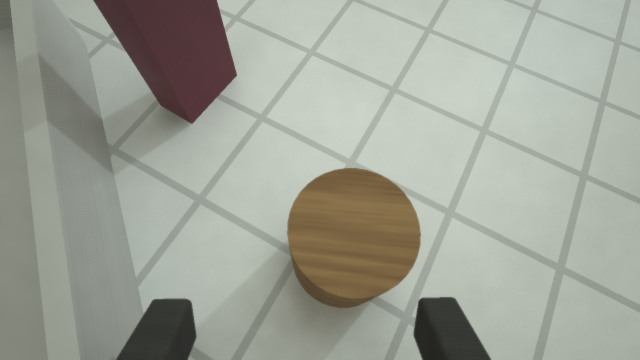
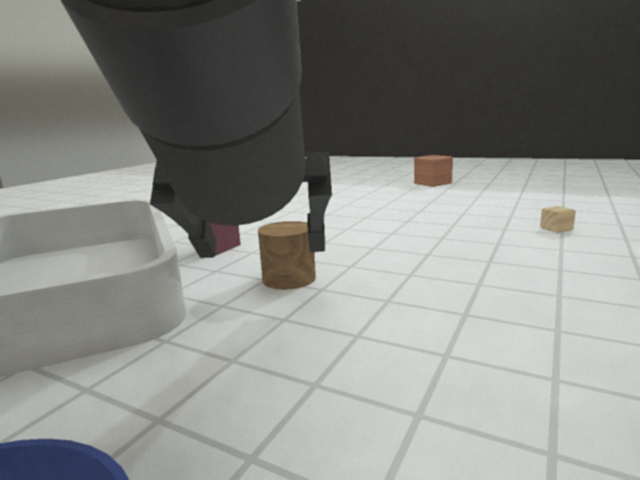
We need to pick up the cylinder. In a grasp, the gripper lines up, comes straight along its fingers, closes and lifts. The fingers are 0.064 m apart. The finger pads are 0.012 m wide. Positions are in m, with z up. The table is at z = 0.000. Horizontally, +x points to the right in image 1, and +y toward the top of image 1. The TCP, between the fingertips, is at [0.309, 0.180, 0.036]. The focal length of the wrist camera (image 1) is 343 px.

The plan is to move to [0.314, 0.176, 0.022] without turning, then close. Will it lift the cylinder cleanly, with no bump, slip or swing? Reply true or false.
false

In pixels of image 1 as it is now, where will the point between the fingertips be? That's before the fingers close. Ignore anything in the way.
[322, 332]

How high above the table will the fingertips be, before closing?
0.022 m
